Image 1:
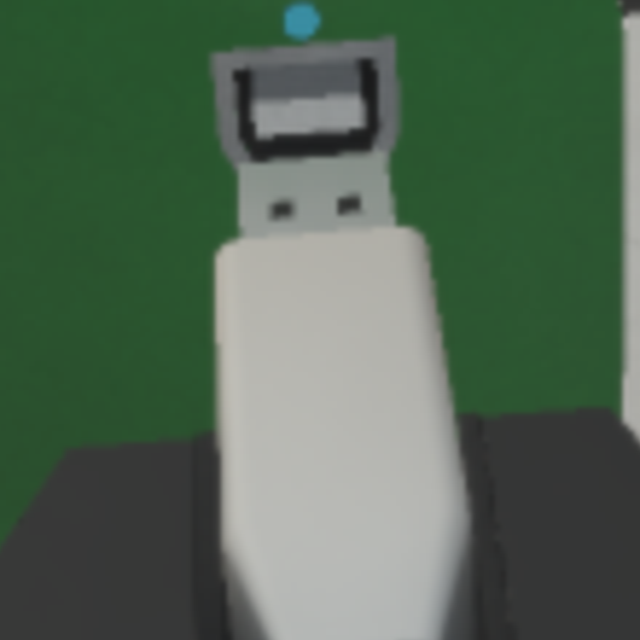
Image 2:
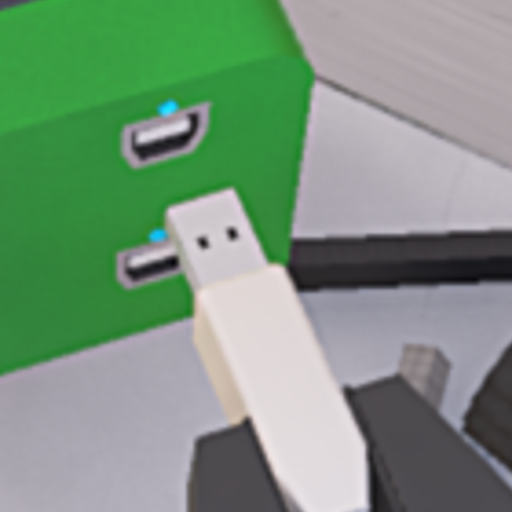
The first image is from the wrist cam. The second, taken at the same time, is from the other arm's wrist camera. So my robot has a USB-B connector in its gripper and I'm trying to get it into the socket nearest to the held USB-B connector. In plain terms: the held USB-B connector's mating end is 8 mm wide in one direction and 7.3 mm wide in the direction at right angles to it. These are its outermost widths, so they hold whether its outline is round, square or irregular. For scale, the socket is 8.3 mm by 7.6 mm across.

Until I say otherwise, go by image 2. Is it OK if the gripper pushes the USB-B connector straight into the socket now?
Yes. It's lined up and straight, so guide it straight in.
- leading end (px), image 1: (315, 214)
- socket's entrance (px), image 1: (308, 122)
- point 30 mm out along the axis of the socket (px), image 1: (329, 408)
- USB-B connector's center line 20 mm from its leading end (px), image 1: (334, 418)
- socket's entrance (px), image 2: (165, 137)
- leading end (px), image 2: (198, 213)
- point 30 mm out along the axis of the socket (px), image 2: (257, 352)
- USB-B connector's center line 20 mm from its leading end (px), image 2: (262, 358)
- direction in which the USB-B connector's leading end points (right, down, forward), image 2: [-0.36, -0.81, 0.46]
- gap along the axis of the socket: 11.0 mm
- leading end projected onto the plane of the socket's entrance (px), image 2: (164, 137)
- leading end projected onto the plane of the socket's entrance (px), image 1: (308, 122)
